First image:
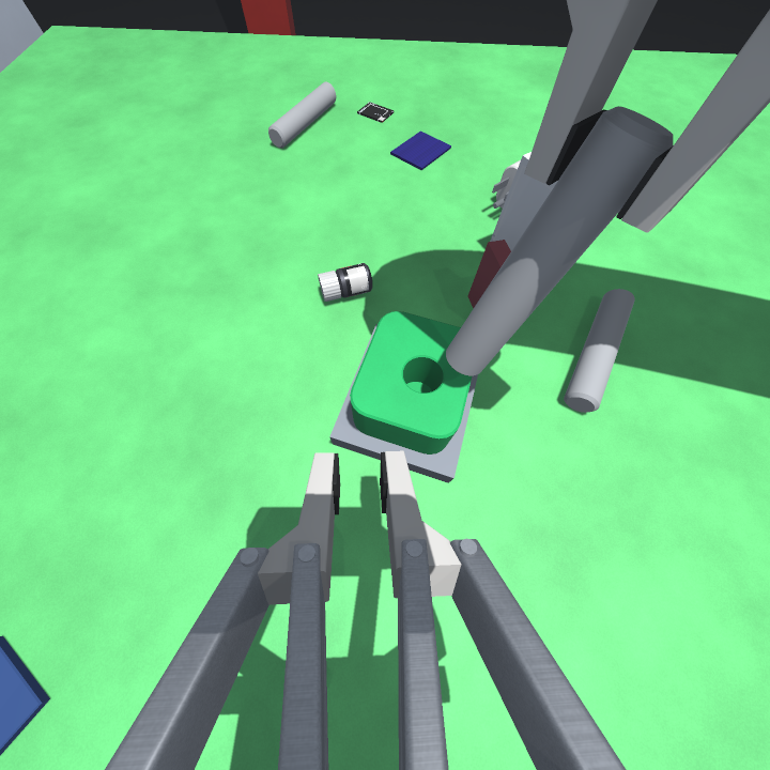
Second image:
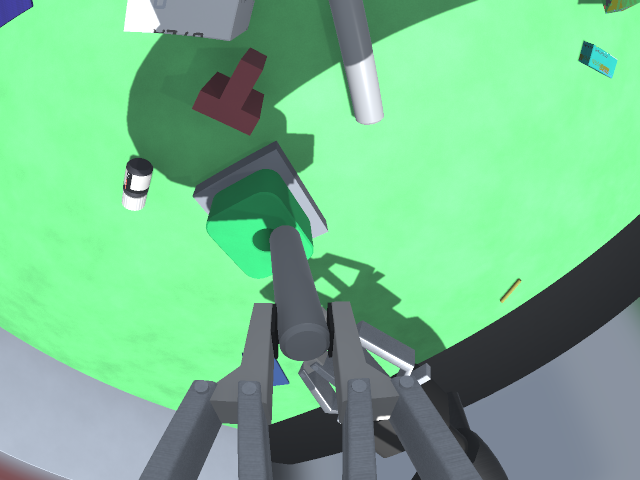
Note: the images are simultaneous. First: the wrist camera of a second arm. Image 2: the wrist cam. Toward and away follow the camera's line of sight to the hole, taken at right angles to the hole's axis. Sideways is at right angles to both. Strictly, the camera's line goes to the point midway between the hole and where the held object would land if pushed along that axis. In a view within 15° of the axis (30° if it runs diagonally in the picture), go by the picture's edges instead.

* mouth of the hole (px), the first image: (423, 373)
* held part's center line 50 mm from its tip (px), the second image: (292, 280)
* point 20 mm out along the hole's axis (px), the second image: (267, 261)

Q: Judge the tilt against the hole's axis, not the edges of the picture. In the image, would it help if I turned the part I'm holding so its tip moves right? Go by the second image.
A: Yes

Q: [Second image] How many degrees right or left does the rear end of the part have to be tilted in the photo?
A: 3° left.
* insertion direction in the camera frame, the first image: [-0.01, 0.43, 0.90]
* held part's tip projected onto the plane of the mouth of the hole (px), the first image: (456, 374)
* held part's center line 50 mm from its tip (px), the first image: (526, 277)
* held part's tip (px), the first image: (462, 361)
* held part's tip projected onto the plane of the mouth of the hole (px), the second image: (284, 226)
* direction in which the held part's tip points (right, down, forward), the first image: [-0.26, 0.55, 0.80]
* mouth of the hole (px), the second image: (267, 241)
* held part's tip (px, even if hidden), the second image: (284, 238)

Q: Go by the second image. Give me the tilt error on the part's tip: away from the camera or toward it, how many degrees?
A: Away from the camera, 16°

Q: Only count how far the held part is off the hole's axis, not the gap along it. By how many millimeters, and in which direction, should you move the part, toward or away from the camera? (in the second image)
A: 13.0 mm away from the camera

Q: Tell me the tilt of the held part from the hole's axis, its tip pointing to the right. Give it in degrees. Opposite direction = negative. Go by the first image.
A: -10

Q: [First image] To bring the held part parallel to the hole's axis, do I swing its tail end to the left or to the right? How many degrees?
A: left, 10°
